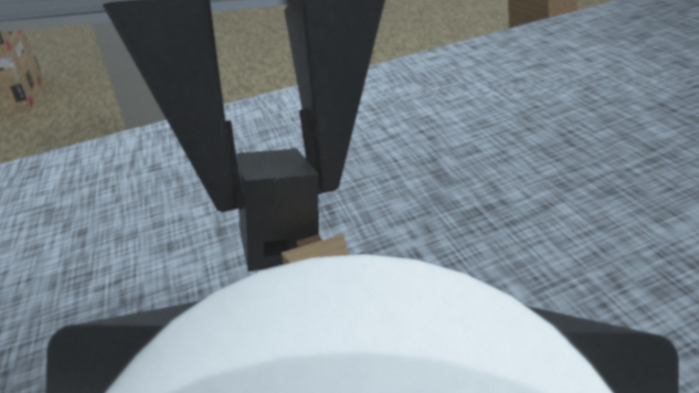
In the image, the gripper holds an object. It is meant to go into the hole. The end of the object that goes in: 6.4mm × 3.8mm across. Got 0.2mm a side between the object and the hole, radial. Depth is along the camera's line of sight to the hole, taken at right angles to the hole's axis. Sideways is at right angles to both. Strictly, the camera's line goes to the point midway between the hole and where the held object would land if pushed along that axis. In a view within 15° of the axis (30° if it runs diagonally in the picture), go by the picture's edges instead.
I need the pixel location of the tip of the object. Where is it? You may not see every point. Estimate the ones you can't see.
(308,243)
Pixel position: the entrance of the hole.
(276,247)
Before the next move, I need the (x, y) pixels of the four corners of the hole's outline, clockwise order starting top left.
(263,241), (289,238), (289,253), (264,256)
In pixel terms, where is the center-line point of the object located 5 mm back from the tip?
(313,252)
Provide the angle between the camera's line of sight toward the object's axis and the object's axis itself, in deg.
30
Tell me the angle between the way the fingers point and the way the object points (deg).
22
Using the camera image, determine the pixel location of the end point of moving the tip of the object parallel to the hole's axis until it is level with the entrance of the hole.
(308,242)
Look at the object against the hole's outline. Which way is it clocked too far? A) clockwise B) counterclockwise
B
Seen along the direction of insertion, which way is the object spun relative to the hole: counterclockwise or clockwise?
It's spun counterclockwise.
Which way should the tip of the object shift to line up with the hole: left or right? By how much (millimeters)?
8.1 mm left
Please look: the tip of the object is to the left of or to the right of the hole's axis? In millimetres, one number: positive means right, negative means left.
8.1
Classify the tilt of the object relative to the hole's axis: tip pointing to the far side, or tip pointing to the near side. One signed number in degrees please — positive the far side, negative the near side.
-6
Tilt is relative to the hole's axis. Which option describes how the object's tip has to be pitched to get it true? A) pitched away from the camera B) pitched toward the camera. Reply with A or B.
A
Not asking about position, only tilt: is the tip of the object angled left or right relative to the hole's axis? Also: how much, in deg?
1° left
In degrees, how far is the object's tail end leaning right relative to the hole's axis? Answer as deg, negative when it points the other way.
1
